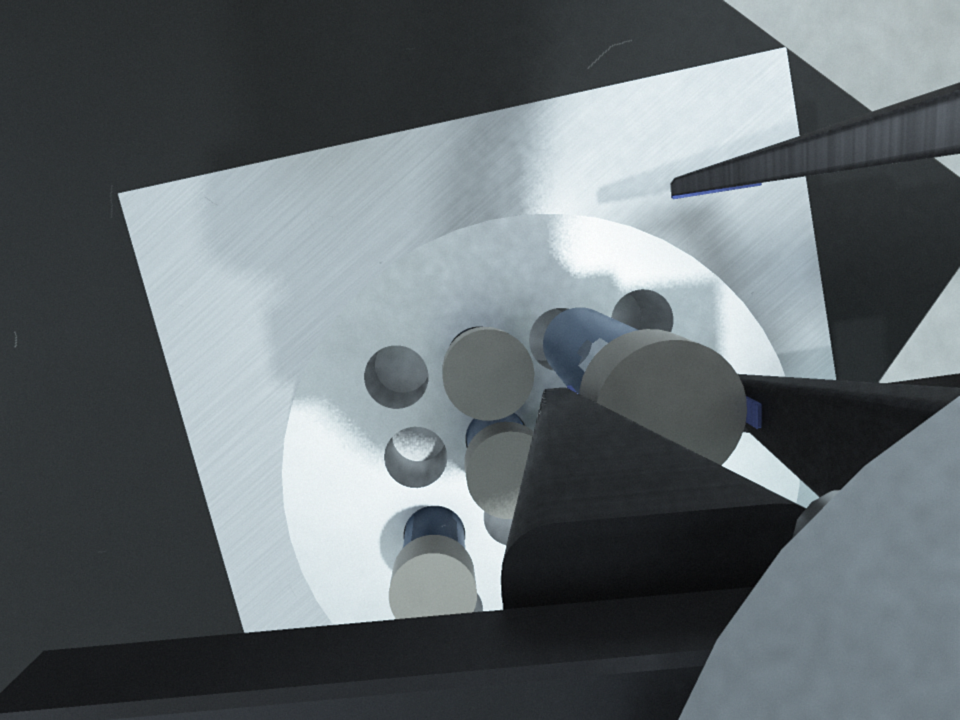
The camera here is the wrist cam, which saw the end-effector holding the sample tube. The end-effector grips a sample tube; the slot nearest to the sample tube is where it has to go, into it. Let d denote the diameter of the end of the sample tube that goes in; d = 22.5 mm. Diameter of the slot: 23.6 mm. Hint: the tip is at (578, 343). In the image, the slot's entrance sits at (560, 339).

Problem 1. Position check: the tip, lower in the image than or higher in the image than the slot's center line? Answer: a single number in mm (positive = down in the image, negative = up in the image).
-1.7
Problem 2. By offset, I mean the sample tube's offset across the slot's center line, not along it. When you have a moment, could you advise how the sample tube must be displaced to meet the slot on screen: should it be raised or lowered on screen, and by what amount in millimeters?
Lowered, 1.7 mm
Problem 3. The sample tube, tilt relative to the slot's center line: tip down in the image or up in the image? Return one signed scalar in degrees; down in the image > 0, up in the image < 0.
-4.1
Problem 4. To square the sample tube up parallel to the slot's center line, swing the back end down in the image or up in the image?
Up
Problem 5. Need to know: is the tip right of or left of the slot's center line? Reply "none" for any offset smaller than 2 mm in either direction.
none
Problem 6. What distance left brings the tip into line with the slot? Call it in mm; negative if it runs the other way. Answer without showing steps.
-1.5
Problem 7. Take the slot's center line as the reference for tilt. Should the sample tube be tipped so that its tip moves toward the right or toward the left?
Its tip should move toward the left.
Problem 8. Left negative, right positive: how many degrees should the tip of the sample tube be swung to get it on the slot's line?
-1.6°
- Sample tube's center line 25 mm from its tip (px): (596, 357)
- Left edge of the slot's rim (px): (529, 339)
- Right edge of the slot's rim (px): (592, 339)
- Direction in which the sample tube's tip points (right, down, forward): [-0.02, -0.18, 0.98]
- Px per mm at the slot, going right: 2.7
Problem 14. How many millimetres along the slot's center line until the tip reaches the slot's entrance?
Unclear when looking along the axis: roughly 26 to 50 mm. A look from the side would settle it.
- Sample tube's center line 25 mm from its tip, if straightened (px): (599, 350)
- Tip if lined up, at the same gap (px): (583, 348)
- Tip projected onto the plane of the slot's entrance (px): (556, 335)
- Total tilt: 4.4 deg
